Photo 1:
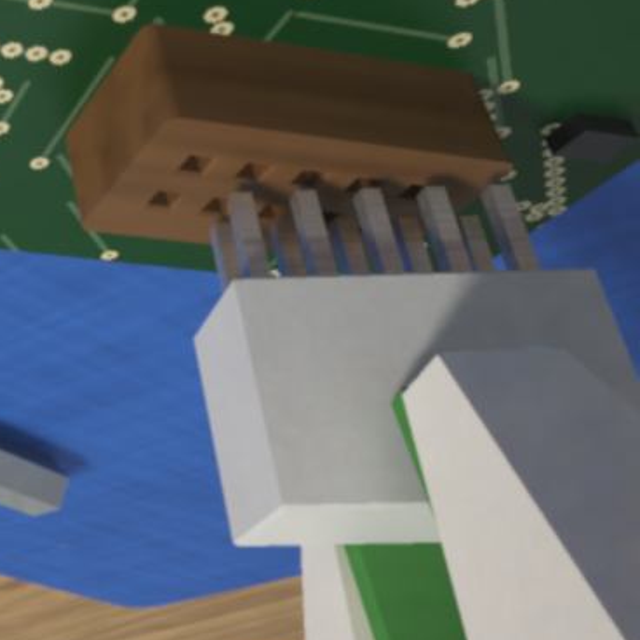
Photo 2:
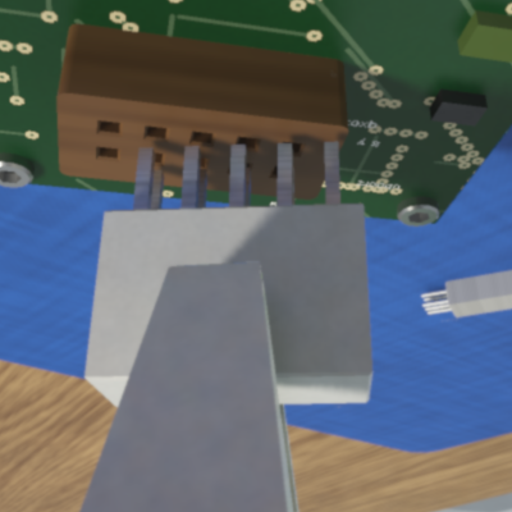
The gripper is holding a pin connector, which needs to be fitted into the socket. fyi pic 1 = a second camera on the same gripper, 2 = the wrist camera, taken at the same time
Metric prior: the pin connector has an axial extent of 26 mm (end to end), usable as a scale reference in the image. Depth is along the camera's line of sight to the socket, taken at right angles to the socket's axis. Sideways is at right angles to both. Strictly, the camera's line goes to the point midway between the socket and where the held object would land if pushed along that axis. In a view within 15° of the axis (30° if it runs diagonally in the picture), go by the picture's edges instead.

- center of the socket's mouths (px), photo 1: (290, 198)
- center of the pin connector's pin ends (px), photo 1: (353, 209)
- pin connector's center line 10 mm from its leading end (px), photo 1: (385, 319)
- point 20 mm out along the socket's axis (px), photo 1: (359, 422)
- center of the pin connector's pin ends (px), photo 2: (241, 159)
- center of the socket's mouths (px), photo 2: (199, 151)
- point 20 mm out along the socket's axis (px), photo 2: (191, 316)
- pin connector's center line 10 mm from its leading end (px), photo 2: (239, 240)
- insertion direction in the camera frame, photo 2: [-0.02, -0.85, 0.53]
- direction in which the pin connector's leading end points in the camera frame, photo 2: [-0.01, -0.88, 0.48]
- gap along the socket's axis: 1.4 mm
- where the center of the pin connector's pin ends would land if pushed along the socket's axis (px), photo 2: (241, 149)
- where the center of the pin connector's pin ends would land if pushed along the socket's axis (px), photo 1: (348, 194)

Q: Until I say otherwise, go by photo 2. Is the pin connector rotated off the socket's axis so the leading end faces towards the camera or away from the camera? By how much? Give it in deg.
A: 4° towards

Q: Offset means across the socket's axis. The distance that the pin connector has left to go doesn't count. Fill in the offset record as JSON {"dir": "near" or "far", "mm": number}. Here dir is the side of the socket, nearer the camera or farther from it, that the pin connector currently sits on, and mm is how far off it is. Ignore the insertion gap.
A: {"dir": "near", "mm": 0.9}

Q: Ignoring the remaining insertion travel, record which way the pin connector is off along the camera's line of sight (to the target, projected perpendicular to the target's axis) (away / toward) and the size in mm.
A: Toward, 0.9 mm

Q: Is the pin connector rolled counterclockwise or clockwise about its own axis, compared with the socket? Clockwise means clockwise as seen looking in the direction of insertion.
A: counterclockwise

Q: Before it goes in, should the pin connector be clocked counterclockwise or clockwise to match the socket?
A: clockwise
